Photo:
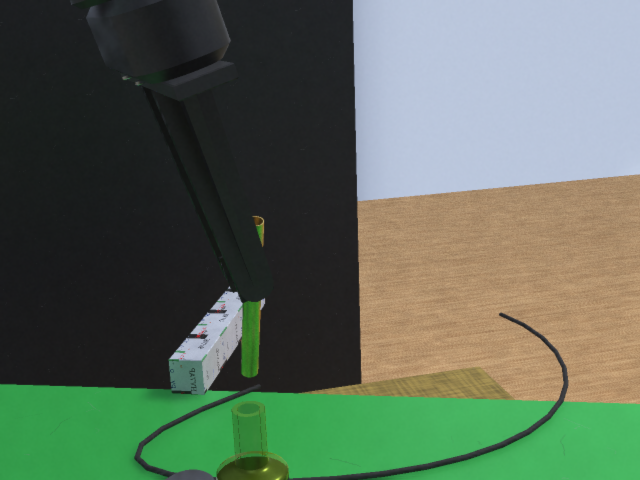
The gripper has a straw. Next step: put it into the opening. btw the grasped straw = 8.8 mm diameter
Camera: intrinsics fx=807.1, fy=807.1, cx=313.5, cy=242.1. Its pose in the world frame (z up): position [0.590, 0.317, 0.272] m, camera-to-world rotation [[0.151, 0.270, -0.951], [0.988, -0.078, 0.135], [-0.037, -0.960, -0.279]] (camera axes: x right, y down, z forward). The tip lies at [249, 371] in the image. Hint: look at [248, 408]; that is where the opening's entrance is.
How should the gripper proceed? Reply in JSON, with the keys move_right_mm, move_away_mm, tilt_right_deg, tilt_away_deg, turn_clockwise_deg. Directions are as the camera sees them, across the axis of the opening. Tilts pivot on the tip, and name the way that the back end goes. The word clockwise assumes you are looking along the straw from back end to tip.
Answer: {"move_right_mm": -1.8, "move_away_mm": -1.5, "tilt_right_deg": -4, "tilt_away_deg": 18, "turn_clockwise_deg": 0}

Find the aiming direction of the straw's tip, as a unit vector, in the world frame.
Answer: [-0.30, -0.06, -0.95]

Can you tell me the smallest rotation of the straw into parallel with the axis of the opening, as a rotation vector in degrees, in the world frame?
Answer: [3, -18, 0]

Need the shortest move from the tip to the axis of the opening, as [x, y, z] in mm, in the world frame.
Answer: [1.4, -1.9, 0.0]

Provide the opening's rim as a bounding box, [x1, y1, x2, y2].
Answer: [237, 403, 259, 414]

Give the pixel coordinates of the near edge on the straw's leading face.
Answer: [249, 377]

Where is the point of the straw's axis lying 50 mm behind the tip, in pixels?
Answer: [252, 293]

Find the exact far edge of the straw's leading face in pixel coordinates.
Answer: [249, 365]

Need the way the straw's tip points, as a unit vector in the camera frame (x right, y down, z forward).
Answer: [-0.07, 0.84, 0.55]

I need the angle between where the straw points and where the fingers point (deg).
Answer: 24 degrees

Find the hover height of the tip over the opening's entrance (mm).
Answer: 20.2 mm

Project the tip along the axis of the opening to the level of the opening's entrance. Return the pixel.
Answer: [251, 406]
